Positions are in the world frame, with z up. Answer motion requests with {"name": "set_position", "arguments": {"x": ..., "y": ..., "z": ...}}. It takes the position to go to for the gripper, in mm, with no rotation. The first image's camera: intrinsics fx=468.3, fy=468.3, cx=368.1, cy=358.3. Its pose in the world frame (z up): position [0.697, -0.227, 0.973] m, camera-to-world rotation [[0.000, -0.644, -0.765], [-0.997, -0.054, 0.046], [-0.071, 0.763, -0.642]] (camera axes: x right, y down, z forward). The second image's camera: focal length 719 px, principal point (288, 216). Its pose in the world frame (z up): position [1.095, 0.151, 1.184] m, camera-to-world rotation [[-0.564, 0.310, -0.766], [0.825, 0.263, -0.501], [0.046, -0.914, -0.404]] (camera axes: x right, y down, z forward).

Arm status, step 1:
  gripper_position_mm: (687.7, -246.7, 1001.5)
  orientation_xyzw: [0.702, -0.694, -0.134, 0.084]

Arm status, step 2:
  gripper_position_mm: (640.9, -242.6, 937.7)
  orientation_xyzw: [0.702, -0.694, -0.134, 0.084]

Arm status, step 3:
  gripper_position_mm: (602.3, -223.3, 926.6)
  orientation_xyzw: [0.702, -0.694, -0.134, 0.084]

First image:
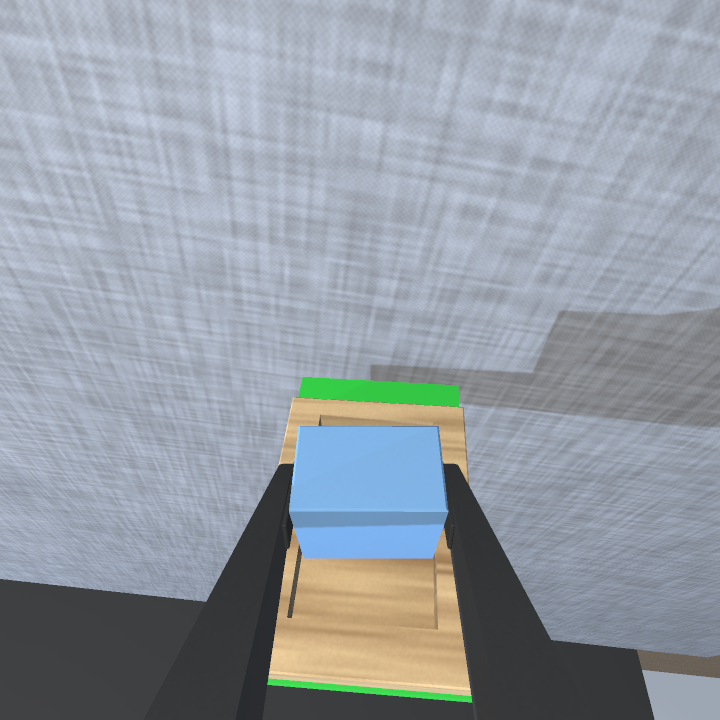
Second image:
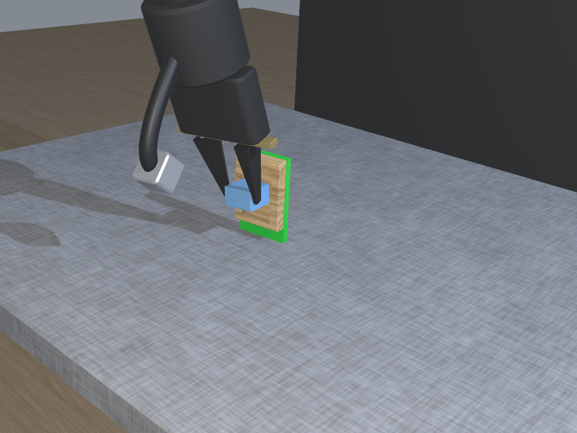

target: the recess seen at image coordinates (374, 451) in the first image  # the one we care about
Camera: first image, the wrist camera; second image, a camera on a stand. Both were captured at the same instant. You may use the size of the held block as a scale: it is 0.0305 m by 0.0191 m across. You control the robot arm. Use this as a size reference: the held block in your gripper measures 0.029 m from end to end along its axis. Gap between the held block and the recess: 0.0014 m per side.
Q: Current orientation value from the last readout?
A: [0.702, -0.694, -0.134, 0.084]
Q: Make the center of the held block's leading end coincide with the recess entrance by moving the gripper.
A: {"name": "set_position", "arguments": {"x": 602.1, "y": -223.6, "z": 907.2}}
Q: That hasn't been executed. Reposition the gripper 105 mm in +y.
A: {"name": "set_position", "arguments": {"x": 602.3, "y": -118.3, "z": 926.6}}
